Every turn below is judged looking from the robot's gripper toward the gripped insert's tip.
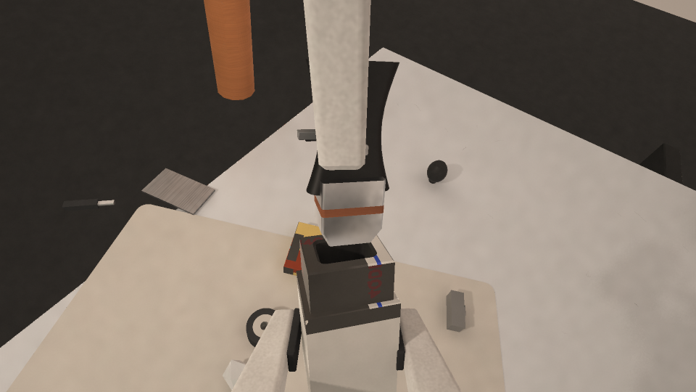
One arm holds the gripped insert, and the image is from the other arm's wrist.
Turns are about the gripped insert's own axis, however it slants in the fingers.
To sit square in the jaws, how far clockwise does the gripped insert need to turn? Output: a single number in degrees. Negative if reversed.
15
